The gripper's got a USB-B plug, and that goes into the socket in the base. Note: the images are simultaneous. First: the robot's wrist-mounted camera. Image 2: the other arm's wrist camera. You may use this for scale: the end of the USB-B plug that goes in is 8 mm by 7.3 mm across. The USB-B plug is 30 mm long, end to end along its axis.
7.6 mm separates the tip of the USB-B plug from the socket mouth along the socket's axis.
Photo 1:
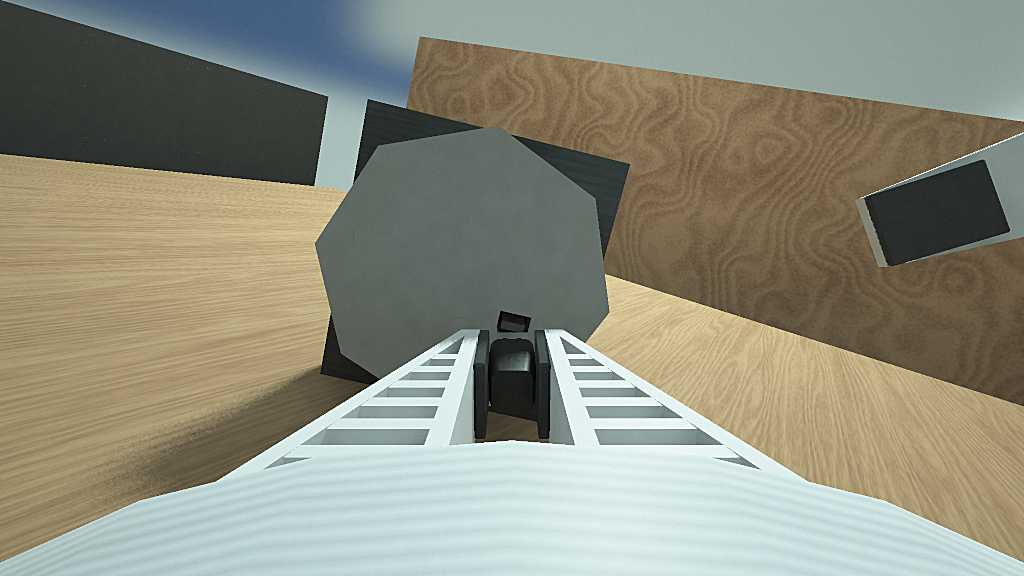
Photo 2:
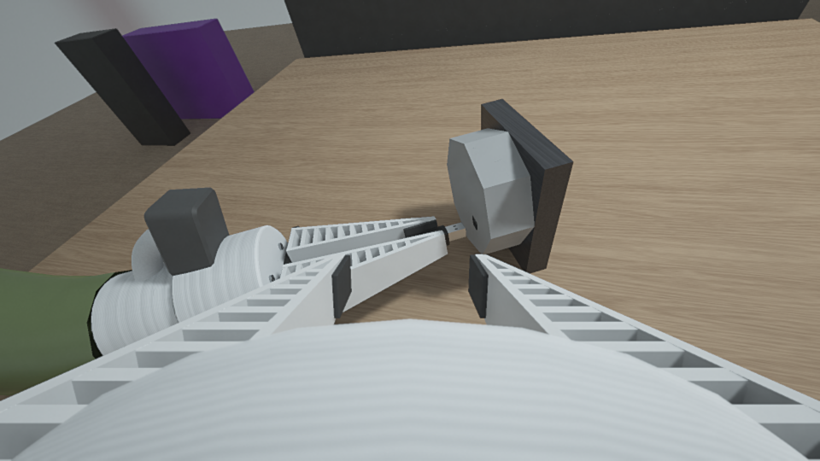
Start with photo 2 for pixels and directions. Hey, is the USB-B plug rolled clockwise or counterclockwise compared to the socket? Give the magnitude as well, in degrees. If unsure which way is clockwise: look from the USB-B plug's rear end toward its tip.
counterclockwise, 13.4°
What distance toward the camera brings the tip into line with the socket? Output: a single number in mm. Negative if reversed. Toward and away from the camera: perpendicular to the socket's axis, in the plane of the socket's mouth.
+2
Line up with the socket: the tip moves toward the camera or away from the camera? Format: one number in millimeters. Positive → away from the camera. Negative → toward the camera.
-2
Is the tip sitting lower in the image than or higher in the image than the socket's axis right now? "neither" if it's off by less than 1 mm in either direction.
lower
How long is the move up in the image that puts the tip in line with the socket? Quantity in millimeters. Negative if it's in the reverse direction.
+2
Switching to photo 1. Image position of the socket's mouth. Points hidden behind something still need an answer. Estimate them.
(512, 327)
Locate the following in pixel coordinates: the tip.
(511, 345)
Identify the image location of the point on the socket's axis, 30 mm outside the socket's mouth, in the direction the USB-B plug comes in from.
(512, 367)
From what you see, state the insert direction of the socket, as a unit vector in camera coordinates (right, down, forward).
[0.00, -0.22, 0.98]
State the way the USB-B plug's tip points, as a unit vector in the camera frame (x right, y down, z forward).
[0.00, -0.22, 0.98]
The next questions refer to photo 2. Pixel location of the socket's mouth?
(474, 223)
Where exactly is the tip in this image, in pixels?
(464, 229)
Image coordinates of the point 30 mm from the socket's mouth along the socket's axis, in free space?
(431, 236)
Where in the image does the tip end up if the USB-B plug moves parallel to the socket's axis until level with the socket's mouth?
(475, 226)
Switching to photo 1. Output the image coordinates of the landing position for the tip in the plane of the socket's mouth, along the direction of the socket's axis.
(511, 336)
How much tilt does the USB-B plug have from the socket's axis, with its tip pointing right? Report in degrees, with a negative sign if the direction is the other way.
0.0
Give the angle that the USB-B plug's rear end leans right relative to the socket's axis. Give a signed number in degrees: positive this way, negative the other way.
0.0
